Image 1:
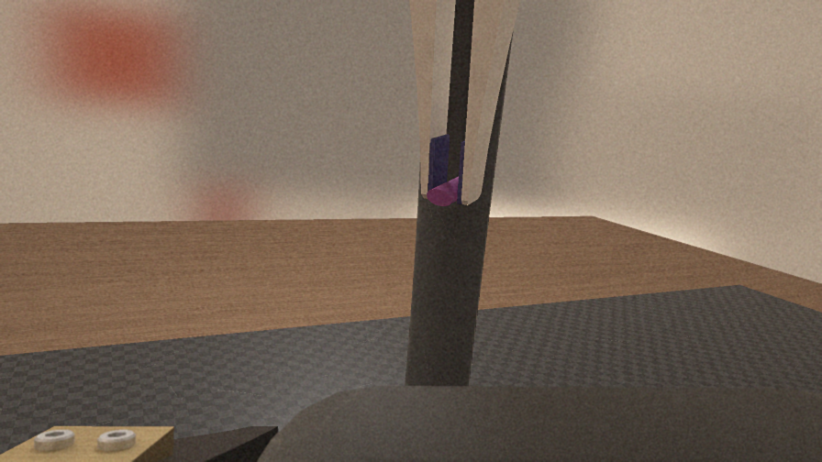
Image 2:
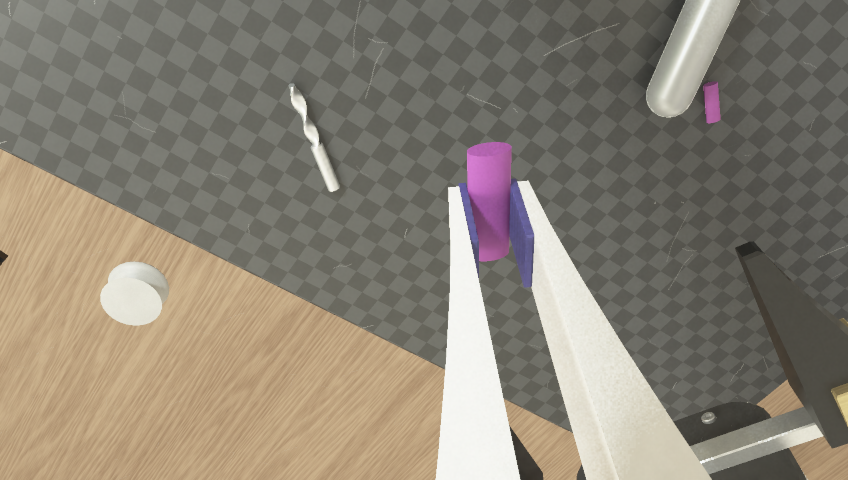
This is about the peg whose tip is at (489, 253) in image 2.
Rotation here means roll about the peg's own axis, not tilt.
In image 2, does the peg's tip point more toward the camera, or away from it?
away
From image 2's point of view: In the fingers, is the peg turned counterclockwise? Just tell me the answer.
yes
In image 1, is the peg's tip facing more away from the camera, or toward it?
toward
